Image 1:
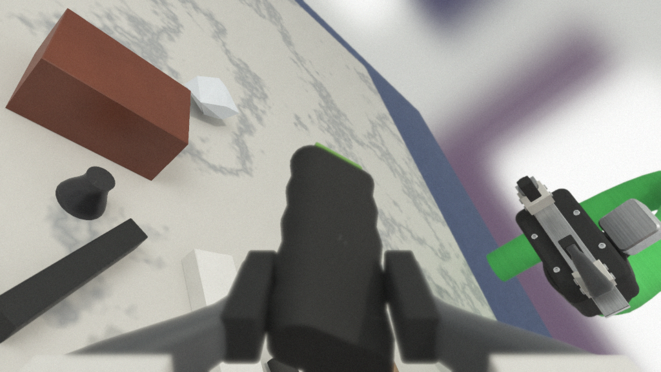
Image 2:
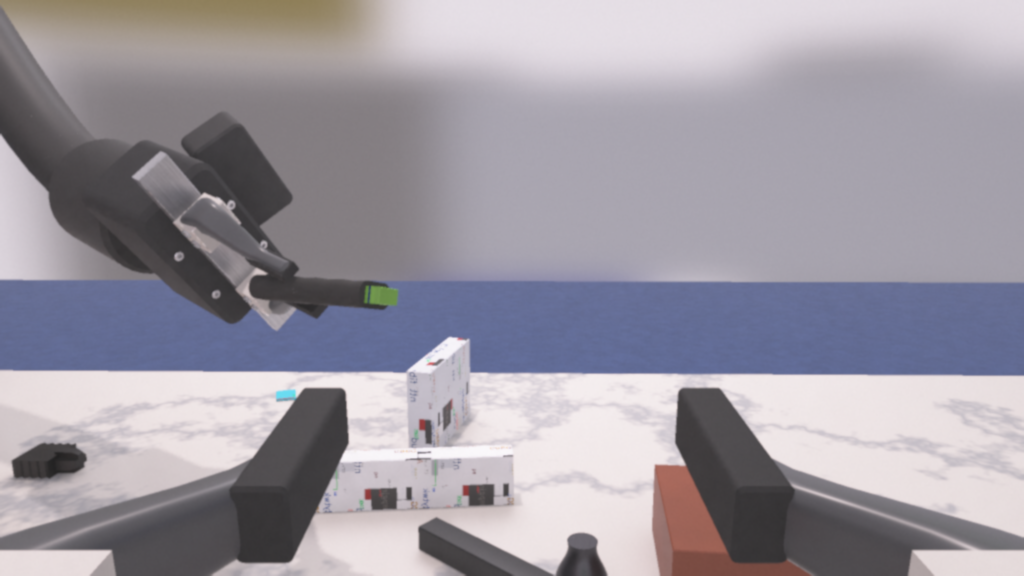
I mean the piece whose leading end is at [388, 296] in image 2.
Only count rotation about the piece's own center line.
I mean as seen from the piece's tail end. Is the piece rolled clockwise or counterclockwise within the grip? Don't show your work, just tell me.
Clockwise

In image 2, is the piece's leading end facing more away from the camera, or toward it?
Toward
